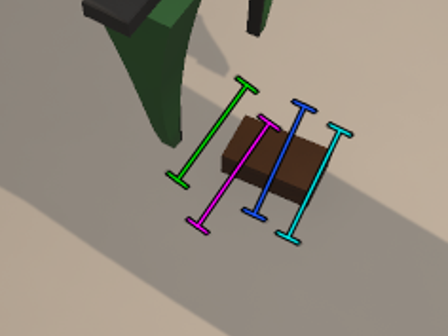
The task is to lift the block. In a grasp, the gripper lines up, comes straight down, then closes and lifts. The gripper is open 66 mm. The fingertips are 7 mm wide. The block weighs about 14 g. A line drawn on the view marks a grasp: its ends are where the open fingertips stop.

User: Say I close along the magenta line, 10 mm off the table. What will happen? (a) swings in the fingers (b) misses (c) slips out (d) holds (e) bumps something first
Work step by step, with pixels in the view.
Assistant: Open fingertips: (197, 226) and (269, 122)
Way in: clear.
The fingers overlap it by 3 mm from their tips.
Width at the pads: 28 mm
Once gripped, the pads press on it about 10° from head-on.
Weight: about 14 g
Center of mass: (276, 161), 13 mm horizontally from the middle of where it's gripped
The pads can hold that.
Answer: d
